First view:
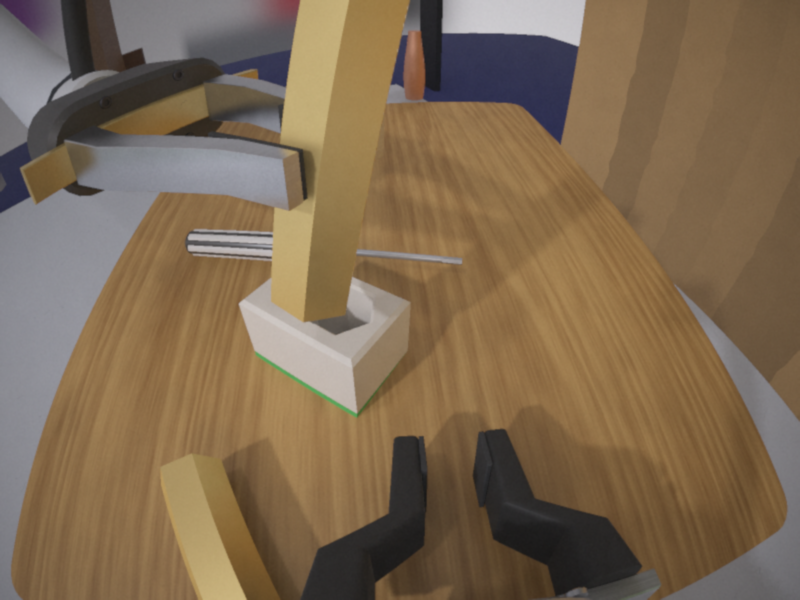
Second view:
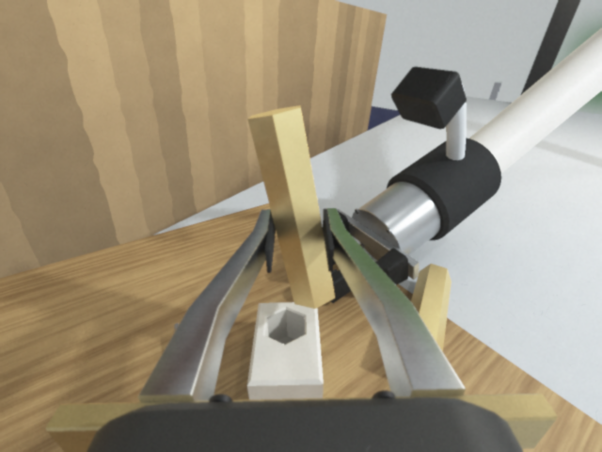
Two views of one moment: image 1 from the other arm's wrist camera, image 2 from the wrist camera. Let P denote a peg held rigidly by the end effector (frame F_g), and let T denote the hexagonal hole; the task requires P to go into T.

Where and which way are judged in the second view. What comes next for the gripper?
Swing the peg's tail end 10 degrees right and 6 degrees toward the camera, pivoting on its leading end. Shift the peg 16.8 mm left and 3.6 mm toward the camera. Then slide it straight in.
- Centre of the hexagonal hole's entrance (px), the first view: (340, 306)
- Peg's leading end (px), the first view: (311, 295)
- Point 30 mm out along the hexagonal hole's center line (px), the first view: (334, 237)
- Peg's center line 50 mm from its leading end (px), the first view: (333, 130)
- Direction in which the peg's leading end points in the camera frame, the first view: [-0.21, 0.78, 0.59]
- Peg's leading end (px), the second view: (314, 293)
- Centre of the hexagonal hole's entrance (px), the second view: (285, 324)
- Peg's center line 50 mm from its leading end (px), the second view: (296, 212)
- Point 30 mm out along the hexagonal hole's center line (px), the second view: (283, 285)
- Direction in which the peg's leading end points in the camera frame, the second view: [0.19, 0.89, 0.42]
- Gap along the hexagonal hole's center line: 20.1 mm
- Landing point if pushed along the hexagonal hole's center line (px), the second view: (313, 319)
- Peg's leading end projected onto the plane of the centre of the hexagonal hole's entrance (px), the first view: (319, 339)
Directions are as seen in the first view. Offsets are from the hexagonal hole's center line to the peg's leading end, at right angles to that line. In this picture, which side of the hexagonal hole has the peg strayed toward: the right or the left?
It has strayed toward the left.
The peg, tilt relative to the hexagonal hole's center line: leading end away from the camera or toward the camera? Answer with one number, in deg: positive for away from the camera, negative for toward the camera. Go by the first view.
-3
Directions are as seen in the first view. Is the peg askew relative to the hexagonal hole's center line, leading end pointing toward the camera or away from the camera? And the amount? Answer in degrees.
Toward, 3 degrees
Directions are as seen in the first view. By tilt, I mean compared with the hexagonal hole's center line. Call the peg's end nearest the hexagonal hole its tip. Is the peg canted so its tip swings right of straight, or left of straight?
Left
